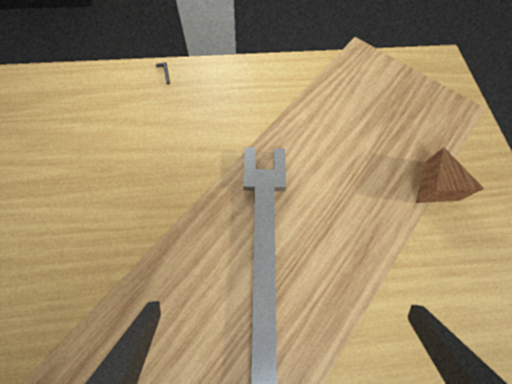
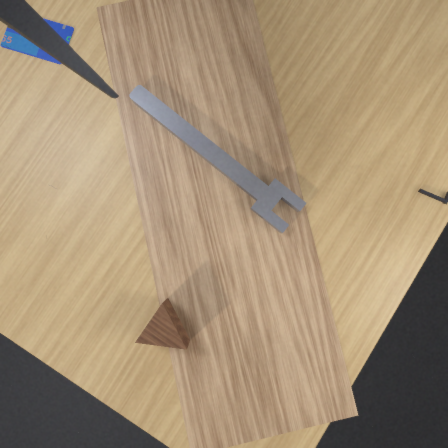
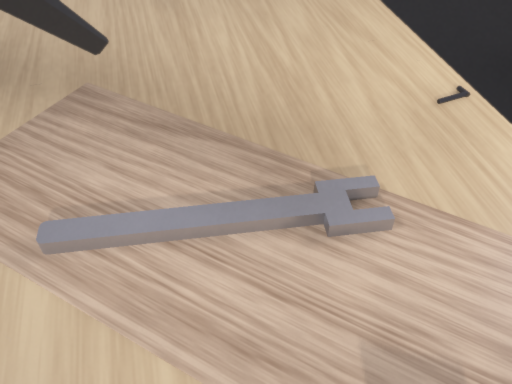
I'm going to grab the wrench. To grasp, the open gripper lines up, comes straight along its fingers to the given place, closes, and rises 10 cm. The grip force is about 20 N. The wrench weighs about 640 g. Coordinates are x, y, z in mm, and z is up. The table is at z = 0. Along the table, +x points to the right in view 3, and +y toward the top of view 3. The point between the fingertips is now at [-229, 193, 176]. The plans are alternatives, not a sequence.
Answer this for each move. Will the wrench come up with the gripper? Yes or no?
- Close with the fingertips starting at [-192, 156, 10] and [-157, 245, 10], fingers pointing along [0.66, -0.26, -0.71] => No
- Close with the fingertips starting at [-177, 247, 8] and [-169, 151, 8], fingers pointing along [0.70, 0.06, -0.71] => Yes
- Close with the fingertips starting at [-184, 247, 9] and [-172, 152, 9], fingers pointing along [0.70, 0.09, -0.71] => Yes
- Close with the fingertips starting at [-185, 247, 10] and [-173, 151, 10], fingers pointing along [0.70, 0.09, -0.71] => Yes
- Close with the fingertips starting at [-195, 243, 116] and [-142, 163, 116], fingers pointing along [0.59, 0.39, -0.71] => No
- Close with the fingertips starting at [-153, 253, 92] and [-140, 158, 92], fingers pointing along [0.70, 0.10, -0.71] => No
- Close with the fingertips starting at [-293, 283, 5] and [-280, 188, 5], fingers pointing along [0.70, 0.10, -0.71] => No
